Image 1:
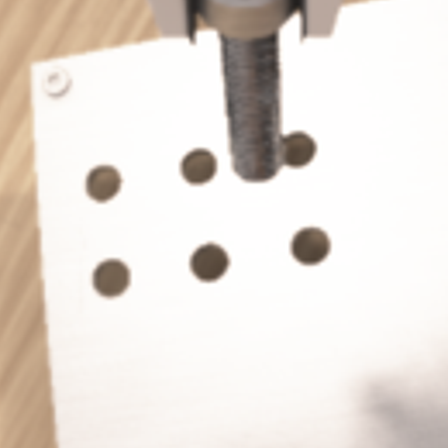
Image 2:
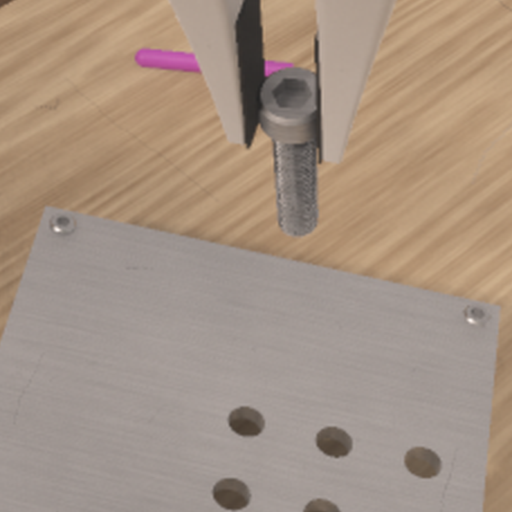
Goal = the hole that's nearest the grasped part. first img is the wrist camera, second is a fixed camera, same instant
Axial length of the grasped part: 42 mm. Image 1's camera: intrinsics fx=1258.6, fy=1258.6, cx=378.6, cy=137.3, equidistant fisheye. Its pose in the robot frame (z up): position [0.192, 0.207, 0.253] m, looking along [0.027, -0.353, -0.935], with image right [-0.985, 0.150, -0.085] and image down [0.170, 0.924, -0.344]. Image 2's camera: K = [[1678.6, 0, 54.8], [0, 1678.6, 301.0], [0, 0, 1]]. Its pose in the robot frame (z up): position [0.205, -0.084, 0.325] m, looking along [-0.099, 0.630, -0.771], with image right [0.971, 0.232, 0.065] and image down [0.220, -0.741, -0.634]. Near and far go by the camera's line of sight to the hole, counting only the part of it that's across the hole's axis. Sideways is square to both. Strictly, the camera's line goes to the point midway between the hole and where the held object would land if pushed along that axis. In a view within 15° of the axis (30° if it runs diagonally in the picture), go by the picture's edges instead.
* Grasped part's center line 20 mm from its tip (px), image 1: (251, 78)
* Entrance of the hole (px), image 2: (246, 421)
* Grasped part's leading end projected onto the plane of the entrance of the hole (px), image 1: (314, 269)
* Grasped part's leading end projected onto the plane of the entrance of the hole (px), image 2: (249, 405)
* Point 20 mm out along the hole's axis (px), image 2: (261, 367)
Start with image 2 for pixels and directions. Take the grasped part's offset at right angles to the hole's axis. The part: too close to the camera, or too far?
Too far
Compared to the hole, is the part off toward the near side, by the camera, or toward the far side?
Toward the far side, 4.6 mm.
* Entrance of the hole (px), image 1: (310, 245)
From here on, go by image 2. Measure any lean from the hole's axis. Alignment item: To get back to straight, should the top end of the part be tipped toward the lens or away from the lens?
The top end should be tipped 13° away from the lens.
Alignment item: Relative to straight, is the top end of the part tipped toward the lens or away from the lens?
The top end is tipped 13° toward the lens.
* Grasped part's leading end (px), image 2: (298, 220)
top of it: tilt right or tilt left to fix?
right
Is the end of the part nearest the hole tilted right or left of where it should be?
right
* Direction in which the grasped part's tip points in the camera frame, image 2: [0.15, 0.48, 0.86]
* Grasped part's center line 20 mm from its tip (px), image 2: (295, 164)
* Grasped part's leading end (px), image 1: (256, 163)
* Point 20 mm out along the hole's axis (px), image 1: (294, 215)
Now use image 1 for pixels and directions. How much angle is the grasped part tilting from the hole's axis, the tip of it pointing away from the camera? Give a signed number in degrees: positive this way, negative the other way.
-9
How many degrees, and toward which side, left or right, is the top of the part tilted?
13 degrees, right
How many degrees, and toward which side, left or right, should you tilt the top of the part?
13 degrees, left
